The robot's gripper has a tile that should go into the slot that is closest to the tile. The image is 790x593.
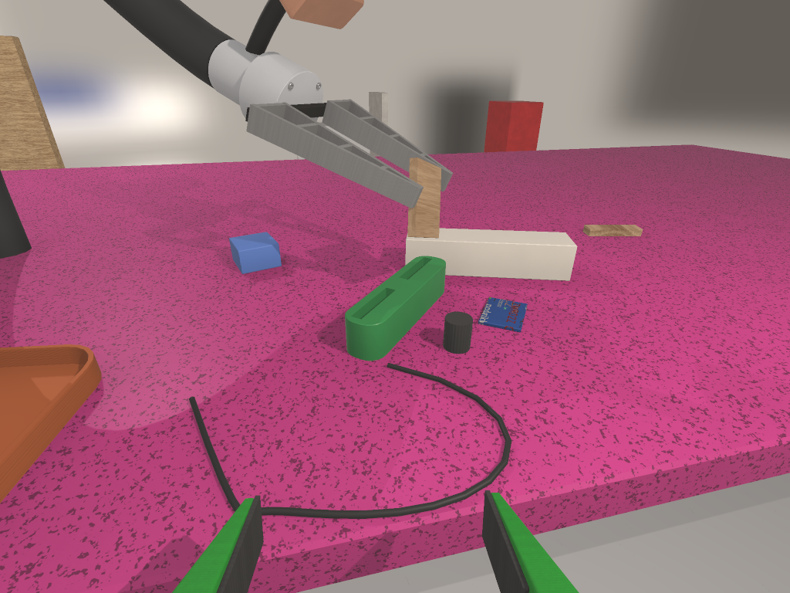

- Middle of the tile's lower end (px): (424, 237)
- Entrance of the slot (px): (416, 267)
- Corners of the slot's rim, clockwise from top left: (398, 277), (423, 257), (432, 258), (407, 279)
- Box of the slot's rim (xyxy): [398, 257, 432, 279]
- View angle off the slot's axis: 67°
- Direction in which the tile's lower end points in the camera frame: [-0.02, 0.99, 0.13]

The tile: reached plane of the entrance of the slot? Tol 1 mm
No
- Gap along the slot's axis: 27.5 mm
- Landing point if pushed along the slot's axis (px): (422, 270)
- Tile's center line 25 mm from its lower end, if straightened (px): (425, 204)
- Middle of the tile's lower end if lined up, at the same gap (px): (417, 234)

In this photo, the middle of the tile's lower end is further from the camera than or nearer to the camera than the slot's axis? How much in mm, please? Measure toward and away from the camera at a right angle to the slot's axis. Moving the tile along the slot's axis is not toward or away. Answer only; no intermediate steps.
5.7 mm nearer

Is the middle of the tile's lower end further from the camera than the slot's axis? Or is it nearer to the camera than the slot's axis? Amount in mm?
5.7 mm nearer

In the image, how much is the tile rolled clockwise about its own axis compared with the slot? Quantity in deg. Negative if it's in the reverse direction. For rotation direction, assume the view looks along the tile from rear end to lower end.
0

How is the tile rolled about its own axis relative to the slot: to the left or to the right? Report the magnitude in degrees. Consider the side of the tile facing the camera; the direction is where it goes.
0°

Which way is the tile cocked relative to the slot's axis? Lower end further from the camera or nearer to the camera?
Nearer

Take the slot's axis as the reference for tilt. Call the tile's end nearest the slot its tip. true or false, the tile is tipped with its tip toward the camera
true

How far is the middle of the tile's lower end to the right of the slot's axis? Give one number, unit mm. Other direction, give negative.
5.3

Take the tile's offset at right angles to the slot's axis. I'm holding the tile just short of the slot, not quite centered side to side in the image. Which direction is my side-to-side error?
Rightward.
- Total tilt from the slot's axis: 20°
